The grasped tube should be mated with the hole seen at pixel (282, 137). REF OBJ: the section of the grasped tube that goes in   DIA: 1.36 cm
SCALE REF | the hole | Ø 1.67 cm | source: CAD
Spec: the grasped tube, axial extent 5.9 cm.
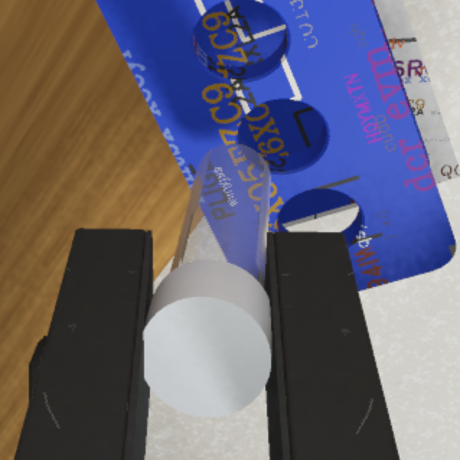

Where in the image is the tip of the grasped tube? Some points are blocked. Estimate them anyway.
(233, 176)
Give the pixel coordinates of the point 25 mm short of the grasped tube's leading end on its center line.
(223, 237)
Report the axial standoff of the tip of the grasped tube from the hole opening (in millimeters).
7
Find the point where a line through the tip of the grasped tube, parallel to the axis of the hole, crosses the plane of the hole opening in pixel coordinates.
(232, 153)
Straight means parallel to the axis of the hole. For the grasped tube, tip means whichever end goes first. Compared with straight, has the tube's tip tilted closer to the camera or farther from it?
Farther from the camera.
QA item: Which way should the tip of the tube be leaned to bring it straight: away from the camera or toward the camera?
The tip should be leaned 18° toward the camera.
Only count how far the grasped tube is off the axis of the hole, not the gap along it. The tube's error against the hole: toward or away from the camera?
Away
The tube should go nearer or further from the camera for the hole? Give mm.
Nearer, 3 mm.
